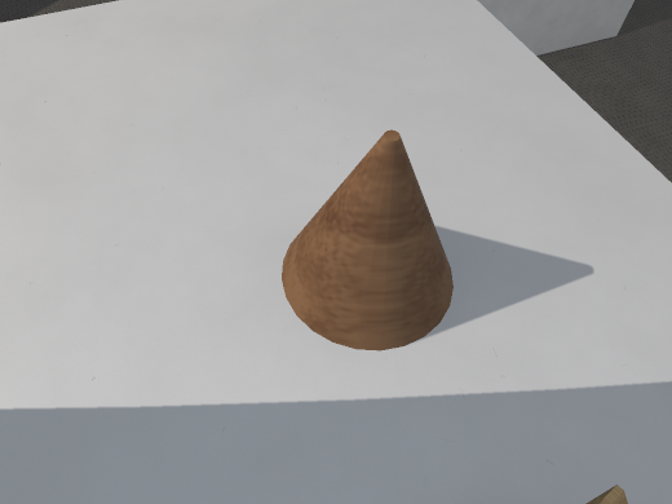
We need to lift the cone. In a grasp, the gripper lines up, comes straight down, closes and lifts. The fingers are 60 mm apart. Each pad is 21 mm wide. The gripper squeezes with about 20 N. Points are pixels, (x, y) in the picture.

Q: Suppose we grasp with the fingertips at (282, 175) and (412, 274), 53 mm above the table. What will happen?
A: It slips out as the fingers close.
